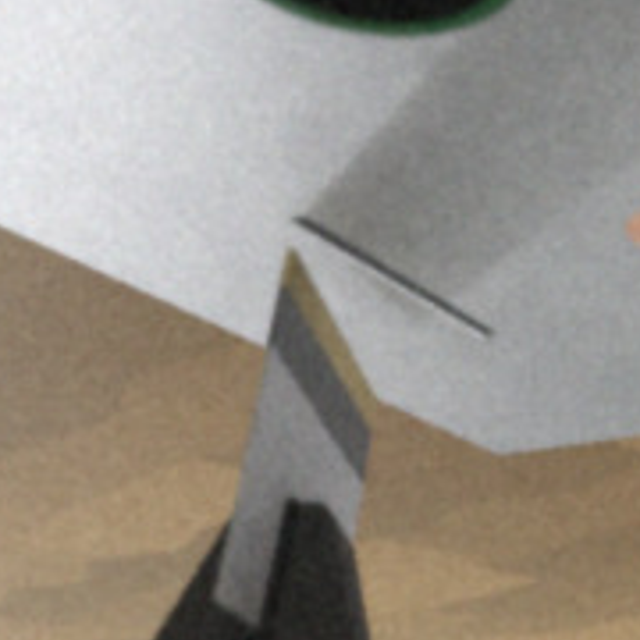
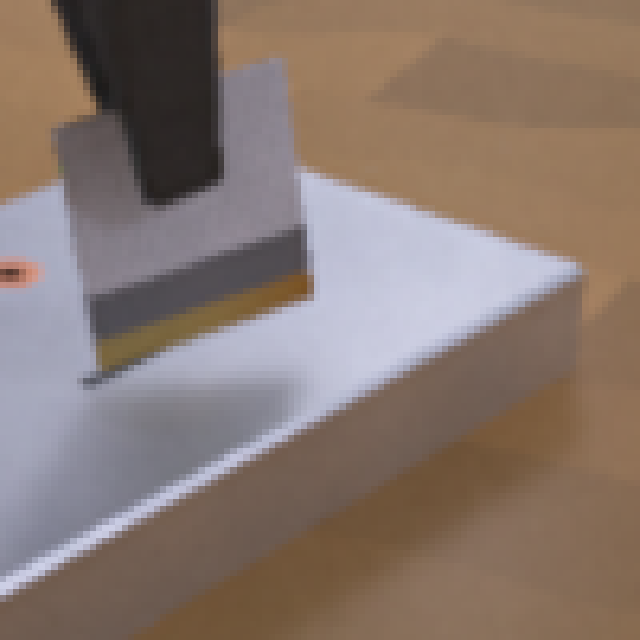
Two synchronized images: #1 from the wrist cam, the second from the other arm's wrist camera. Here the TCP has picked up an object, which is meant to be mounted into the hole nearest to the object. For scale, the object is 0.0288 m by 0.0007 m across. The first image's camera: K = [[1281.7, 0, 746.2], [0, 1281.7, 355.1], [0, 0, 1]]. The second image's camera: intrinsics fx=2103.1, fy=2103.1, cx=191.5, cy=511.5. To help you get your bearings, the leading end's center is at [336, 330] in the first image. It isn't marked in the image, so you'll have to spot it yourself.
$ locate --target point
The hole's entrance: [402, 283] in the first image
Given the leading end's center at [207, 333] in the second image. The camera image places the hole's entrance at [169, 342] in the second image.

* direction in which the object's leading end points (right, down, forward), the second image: [0.14, 0.81, 0.57]
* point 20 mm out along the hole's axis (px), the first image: [381, 484]
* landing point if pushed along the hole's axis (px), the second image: [208, 361]

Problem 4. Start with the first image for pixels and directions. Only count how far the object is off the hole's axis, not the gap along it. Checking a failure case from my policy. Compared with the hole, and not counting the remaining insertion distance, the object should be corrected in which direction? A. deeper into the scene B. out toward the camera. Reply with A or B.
B
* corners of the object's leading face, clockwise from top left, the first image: [288, 250], [296, 250], [376, 396], [369, 396]

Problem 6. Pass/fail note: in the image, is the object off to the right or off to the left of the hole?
Off to the left

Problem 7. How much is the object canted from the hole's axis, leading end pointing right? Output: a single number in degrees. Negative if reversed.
2.6

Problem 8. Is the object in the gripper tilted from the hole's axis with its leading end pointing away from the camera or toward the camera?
away

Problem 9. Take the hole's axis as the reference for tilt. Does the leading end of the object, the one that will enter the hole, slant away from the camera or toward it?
away
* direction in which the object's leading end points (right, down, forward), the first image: [0.00, -0.87, 0.49]
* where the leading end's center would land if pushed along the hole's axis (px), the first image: [341, 293]
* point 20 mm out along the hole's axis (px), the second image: [167, 193]

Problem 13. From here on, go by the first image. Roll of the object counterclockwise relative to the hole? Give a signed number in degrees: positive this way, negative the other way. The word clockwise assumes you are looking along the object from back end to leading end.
-23.4

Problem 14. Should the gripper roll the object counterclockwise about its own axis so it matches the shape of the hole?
yes
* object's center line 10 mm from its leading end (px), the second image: [196, 261]
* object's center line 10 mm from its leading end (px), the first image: [319, 422]
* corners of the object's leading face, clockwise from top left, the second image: [102, 368], [308, 296], [311, 298], [104, 370]
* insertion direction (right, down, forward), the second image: [0.01, 0.85, 0.53]
